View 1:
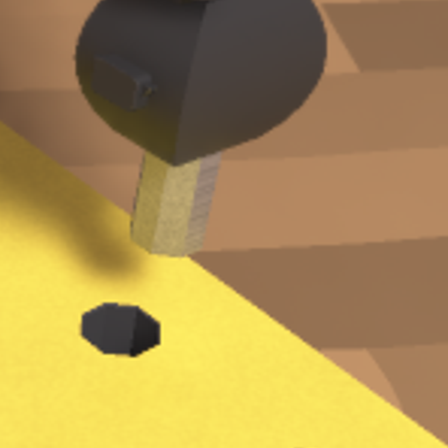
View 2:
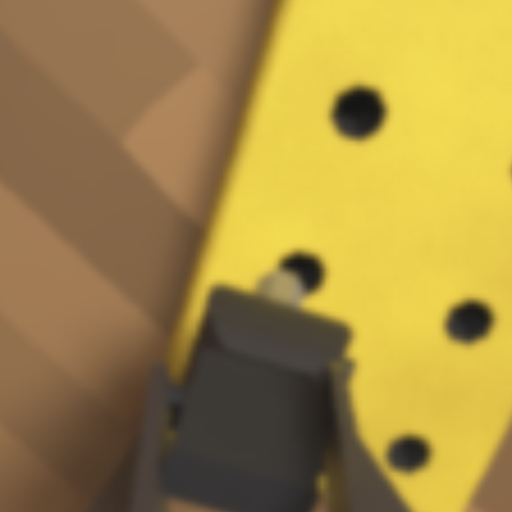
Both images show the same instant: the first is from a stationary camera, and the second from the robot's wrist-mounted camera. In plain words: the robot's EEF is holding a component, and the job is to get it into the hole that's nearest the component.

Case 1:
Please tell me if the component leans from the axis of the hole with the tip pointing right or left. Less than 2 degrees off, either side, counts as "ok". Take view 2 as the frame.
right
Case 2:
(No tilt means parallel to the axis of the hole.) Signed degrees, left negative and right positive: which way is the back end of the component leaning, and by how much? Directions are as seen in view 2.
-7°
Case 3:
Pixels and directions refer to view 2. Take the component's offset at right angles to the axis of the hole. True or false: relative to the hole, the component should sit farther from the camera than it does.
True
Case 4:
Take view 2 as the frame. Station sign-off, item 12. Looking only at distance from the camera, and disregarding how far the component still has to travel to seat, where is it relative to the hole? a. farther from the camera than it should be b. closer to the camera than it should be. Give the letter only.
b
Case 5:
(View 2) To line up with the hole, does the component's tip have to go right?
yes
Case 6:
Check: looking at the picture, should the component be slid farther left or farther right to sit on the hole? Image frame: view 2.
Farther right
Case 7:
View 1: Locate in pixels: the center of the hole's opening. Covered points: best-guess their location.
(120, 329)
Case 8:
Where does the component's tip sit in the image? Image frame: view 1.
(165, 238)
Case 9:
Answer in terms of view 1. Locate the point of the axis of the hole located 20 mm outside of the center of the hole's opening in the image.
(140, 190)
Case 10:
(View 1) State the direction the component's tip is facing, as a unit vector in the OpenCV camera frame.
[-0.10, 0.85, 0.51]
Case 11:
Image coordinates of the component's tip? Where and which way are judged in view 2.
(278, 292)
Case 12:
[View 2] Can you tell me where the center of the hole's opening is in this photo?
(300, 275)
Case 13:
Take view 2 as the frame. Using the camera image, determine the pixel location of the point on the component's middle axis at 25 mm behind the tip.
(264, 362)
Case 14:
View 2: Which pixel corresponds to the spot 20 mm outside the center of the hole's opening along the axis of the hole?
(306, 323)
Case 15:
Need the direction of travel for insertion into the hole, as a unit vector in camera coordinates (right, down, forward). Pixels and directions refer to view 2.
[0.00, -0.52, 0.85]
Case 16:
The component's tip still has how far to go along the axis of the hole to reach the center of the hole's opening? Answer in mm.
12 mm
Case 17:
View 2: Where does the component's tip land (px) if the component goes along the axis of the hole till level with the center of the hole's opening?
(276, 265)
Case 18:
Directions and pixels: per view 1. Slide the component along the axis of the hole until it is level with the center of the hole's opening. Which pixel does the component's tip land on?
(153, 316)
